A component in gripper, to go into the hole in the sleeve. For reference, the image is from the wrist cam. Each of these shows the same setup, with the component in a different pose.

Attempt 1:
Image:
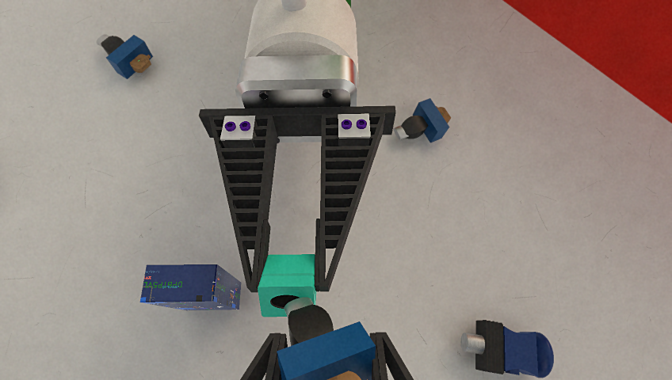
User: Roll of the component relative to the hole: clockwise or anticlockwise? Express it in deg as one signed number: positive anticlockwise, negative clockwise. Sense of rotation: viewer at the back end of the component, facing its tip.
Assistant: 0
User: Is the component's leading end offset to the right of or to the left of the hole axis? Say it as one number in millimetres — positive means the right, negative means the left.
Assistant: 4.5
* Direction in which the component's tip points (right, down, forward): [-0.40, -0.40, 0.82]
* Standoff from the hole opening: 2.4 mm

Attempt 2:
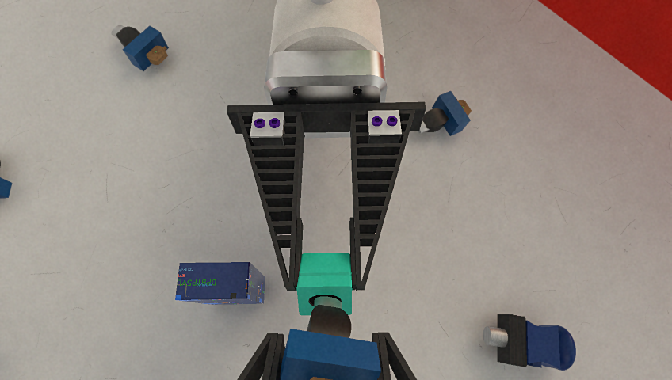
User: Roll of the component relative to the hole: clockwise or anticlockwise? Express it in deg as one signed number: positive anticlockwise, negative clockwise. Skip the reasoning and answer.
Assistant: -14
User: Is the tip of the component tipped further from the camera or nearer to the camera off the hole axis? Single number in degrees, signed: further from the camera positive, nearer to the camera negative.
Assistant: 4
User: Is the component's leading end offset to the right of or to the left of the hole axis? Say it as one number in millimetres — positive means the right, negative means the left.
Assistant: 1.4
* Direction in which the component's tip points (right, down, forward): [-0.02, -0.40, 0.92]
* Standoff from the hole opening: 2.0 mm

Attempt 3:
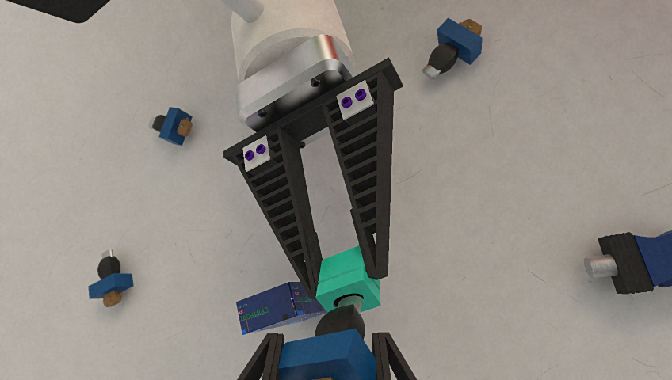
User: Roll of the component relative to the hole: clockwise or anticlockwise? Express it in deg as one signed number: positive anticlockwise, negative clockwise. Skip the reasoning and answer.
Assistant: 2
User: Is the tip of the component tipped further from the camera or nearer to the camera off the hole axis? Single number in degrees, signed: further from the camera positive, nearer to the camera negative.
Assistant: 5
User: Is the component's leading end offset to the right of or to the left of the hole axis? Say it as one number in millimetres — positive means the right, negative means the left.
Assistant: 1.3
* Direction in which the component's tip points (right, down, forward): [0.29, -0.43, 0.85]
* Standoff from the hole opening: 1.3 mm

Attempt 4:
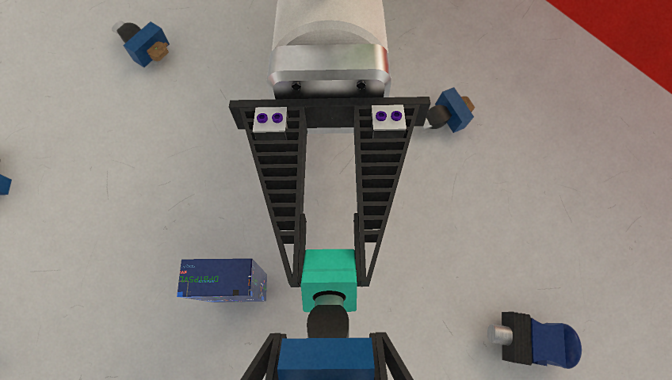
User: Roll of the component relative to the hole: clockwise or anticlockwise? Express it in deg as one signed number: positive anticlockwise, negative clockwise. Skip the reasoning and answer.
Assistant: 0
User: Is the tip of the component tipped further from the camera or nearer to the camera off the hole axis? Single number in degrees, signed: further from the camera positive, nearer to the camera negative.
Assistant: 0
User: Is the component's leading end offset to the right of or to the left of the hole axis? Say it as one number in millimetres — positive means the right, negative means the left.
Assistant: 0.0
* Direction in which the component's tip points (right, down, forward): [0.00, -0.47, 0.88]
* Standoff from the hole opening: 1.0 mm

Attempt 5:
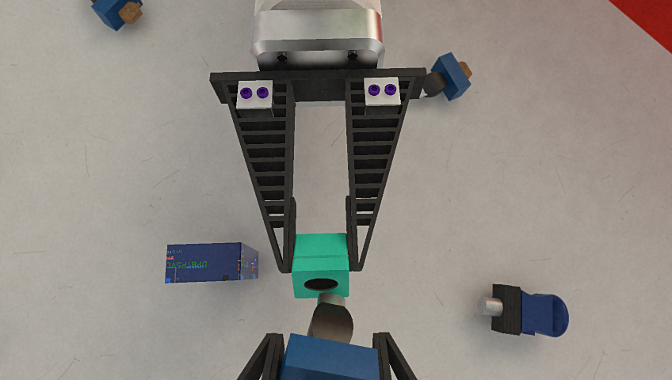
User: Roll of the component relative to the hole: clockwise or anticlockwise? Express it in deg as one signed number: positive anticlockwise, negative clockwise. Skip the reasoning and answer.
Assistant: -15
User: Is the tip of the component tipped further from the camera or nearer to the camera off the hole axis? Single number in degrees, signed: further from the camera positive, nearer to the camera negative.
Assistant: 3
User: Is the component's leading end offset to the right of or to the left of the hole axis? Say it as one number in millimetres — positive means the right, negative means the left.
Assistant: 4.5
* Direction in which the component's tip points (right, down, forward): [0.04, -0.52, 0.85]
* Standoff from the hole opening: 1.9 mm

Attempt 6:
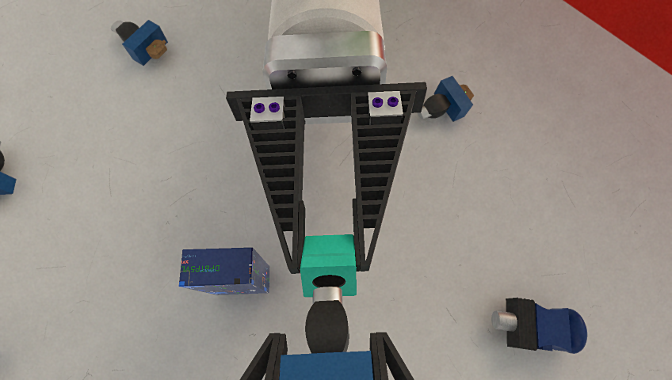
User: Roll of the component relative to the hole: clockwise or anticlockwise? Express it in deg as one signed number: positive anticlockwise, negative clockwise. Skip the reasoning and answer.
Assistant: 2
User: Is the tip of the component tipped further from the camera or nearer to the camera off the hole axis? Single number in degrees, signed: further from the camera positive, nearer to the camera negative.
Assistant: -21
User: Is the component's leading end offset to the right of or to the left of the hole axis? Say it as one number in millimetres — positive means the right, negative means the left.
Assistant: -0.5
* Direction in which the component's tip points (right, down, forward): [-0.02, -0.75, 0.66]
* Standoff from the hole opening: 6.1 mm

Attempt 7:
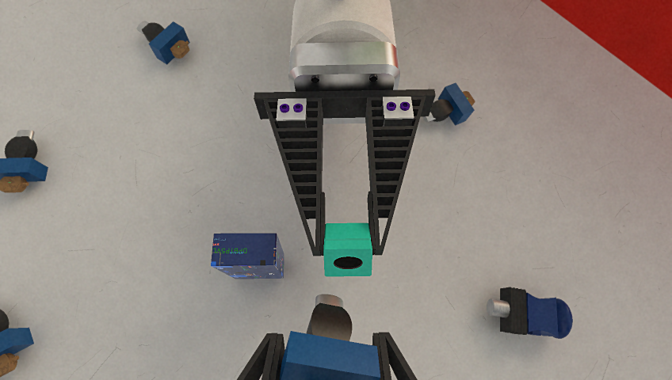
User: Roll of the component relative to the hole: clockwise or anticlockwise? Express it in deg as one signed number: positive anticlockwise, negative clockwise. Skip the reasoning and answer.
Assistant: -15
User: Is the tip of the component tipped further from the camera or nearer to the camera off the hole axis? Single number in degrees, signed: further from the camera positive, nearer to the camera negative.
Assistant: 0
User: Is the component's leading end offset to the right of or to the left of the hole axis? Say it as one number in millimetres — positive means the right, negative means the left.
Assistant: -8.4
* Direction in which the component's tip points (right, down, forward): [0.00, -0.47, 0.88]
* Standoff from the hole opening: 24.7 mm

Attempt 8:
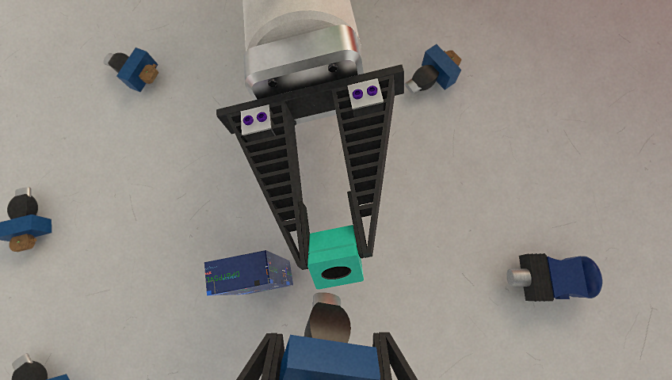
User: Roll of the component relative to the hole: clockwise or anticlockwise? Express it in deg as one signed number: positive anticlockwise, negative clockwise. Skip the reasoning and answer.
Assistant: -29
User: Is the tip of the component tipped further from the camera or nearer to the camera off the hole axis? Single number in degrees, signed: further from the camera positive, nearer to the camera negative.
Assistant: 0
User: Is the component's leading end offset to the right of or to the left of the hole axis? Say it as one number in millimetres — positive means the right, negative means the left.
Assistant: -4.3
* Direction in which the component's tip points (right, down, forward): [-0.03, -0.52, 0.85]
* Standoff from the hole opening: 16.3 mm
